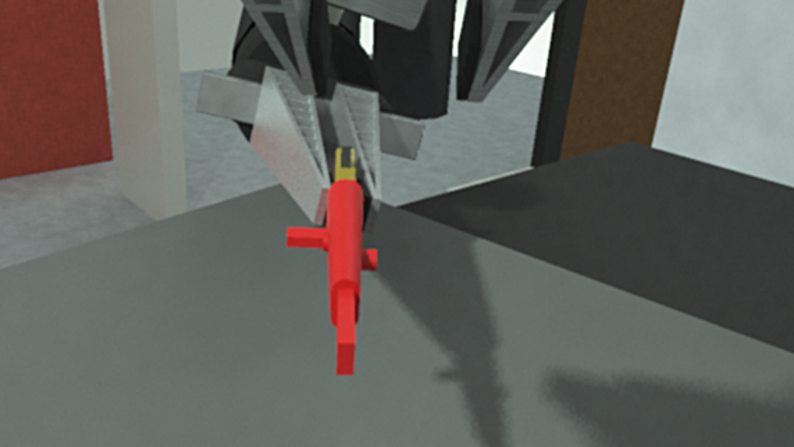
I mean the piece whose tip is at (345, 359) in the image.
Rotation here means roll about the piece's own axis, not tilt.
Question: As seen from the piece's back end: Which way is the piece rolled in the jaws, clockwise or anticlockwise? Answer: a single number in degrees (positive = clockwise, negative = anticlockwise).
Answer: 13
